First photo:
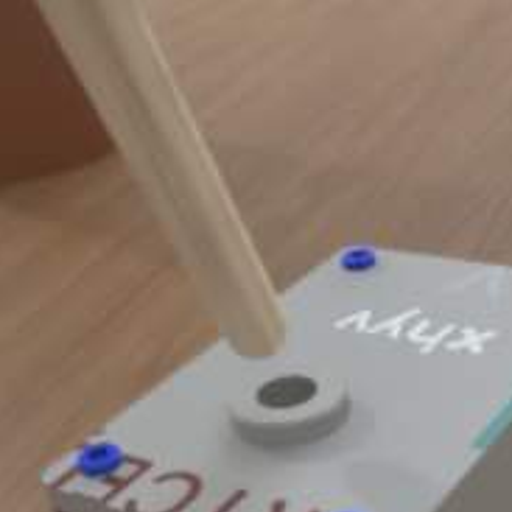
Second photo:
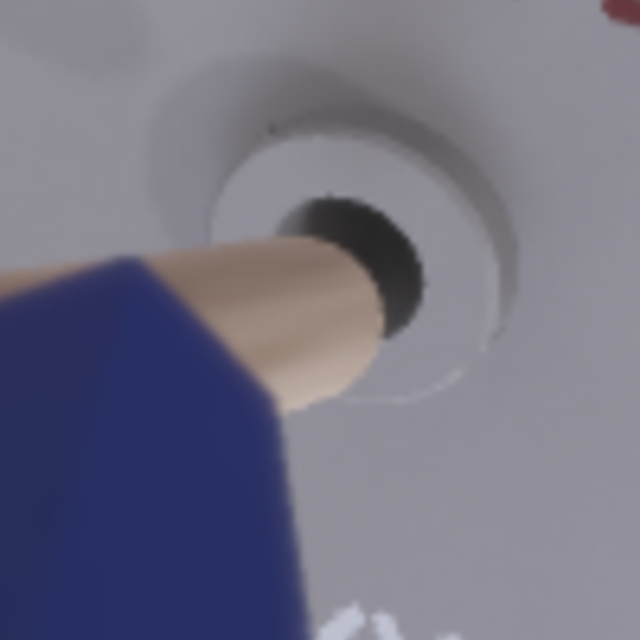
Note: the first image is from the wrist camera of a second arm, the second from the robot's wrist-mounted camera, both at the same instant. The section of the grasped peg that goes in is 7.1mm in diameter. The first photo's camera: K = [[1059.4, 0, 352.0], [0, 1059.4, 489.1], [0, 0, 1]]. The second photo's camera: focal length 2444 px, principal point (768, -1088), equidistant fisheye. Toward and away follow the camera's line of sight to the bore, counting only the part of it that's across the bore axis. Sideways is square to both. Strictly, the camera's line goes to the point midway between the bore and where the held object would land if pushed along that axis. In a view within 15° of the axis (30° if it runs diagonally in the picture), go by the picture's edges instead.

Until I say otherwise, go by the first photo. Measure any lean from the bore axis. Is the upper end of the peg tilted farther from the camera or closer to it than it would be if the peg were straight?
closer
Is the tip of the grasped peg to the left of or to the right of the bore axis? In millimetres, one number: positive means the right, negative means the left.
-1
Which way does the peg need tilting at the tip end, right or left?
Left
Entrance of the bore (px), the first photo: (286, 391)
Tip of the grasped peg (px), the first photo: (266, 349)
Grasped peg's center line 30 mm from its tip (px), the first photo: (149, 122)
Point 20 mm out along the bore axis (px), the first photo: (255, 225)
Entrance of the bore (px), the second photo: (346, 270)
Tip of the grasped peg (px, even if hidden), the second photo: (322, 312)
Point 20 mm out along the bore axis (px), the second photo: (152, 462)
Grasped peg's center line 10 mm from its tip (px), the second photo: (239, 332)
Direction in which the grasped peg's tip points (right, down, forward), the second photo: [0.15, 0.45, 0.88]
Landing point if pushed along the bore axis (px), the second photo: (370, 262)
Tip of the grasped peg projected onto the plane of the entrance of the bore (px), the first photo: (275, 393)
